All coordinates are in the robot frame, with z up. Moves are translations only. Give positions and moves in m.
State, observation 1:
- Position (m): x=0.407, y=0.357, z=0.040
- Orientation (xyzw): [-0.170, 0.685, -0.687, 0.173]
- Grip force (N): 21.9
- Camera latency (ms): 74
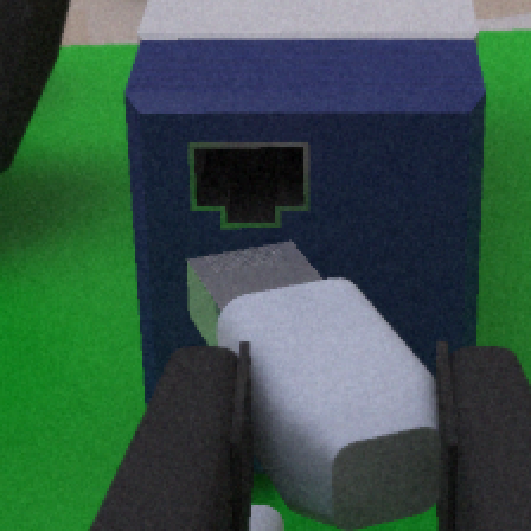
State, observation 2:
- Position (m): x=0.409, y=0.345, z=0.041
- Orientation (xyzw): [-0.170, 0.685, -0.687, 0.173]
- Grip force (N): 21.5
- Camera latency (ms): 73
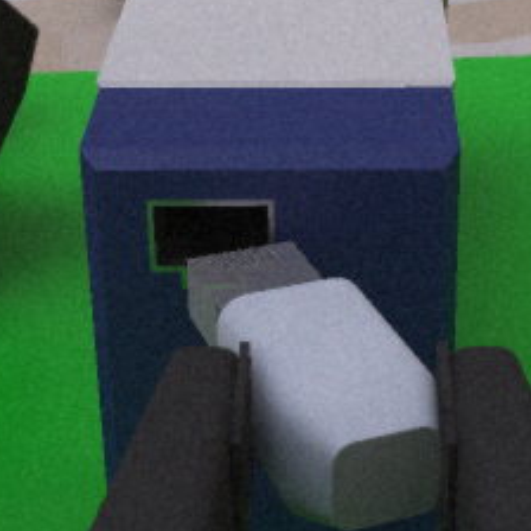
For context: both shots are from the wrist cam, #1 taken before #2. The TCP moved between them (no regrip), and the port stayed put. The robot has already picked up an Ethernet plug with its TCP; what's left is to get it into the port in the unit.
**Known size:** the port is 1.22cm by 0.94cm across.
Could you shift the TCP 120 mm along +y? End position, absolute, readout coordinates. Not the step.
x=0.409, y=0.465, z=0.041
